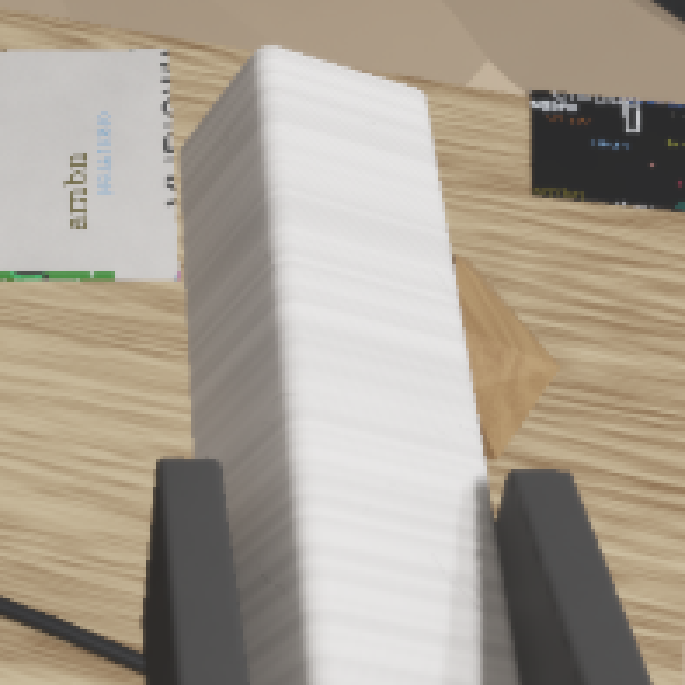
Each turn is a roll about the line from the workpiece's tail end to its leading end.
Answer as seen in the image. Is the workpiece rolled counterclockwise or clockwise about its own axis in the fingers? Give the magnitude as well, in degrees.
21° clockwise
